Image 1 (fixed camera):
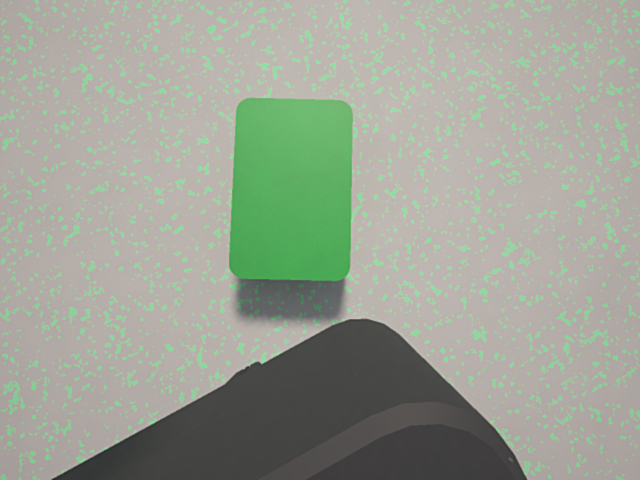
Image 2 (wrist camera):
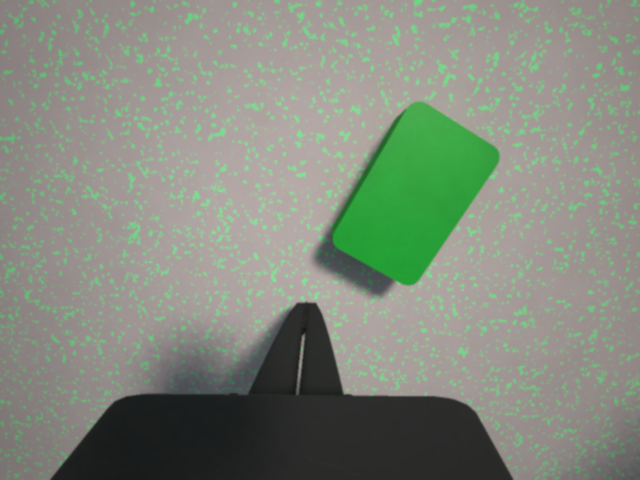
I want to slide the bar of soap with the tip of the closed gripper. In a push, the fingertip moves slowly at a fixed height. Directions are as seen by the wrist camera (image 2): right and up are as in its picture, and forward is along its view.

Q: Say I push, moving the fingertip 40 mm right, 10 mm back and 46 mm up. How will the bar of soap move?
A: It slides along with almost no turn.

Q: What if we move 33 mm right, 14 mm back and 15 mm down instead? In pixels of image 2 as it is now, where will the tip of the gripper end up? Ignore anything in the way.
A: (369, 340)

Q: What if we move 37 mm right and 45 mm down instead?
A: (372, 384)

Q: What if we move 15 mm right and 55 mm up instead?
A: (333, 208)
